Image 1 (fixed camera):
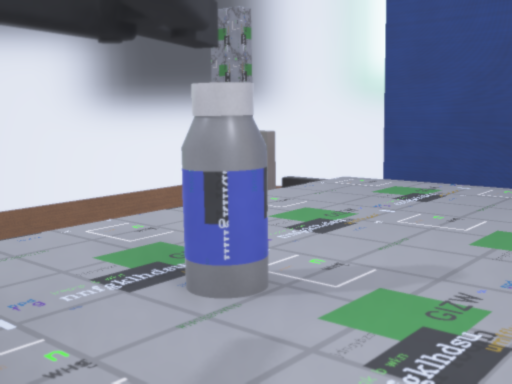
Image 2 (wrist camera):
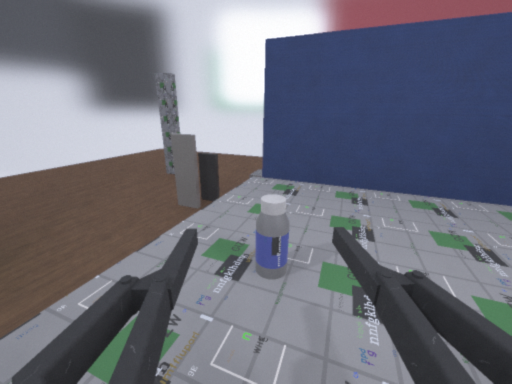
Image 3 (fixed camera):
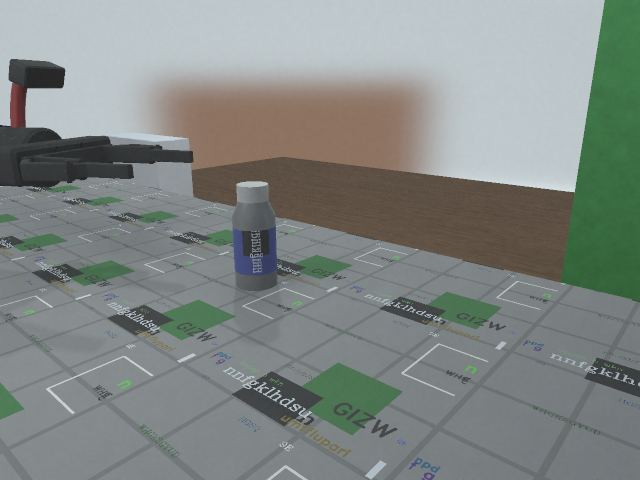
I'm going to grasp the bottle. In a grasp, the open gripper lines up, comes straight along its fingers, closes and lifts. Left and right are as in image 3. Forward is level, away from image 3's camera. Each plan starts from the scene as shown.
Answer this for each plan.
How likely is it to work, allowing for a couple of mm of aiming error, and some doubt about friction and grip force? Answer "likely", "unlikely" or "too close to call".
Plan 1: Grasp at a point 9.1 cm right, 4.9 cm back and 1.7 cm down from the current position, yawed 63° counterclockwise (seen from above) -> too close to call
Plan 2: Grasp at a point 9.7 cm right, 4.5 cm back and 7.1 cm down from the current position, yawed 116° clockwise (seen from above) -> likely
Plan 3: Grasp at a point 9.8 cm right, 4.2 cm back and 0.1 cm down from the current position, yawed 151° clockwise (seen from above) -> unlikely
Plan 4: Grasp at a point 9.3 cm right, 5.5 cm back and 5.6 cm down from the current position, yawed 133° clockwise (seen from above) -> likely
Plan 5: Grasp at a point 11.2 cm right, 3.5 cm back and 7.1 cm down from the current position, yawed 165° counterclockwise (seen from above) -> unlikely
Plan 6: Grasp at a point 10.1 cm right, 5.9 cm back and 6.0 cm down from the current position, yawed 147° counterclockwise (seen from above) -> unlikely
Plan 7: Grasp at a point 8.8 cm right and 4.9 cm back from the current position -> unlikely
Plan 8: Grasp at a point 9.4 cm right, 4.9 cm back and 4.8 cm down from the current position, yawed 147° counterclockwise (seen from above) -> likely
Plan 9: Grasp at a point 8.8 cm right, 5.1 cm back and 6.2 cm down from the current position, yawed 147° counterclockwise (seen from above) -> likely
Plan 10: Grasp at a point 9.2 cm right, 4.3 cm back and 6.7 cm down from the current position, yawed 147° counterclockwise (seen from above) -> likely
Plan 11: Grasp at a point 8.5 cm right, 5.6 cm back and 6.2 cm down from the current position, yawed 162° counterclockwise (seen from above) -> likely
